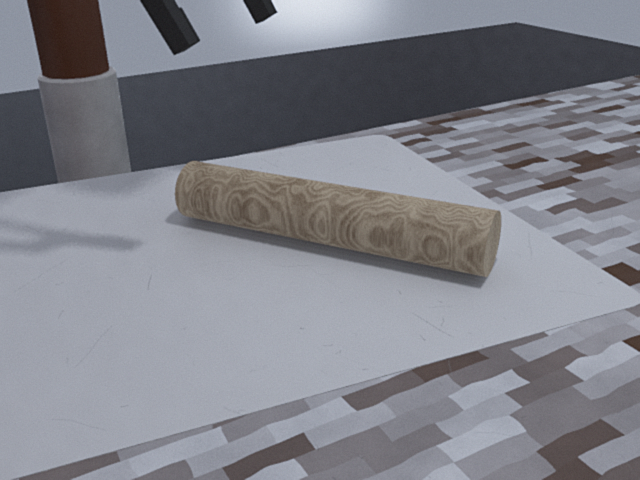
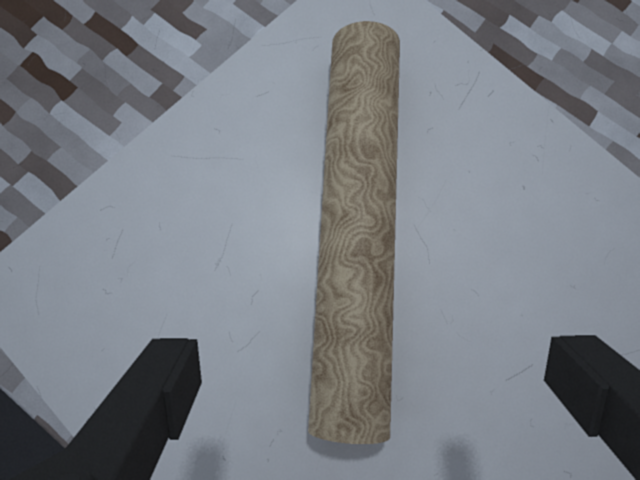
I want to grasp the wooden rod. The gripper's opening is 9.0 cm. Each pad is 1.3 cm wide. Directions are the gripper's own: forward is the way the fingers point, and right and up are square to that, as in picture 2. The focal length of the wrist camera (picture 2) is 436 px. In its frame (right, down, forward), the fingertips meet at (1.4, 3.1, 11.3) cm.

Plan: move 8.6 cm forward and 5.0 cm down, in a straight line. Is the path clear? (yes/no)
yes

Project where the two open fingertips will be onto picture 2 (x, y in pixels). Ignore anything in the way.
(255, 347) and (441, 346)

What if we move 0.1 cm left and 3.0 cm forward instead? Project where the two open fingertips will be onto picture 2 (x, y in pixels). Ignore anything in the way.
(220, 308) and (497, 306)

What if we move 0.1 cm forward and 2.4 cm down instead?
(208, 432) and (530, 429)

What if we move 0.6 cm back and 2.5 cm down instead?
(203, 454) and (543, 451)

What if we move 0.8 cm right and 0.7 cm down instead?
(232, 383) and (571, 380)

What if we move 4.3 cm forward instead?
(231, 290) and (485, 288)

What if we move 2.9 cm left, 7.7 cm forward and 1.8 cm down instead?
(183, 296) and (388, 295)
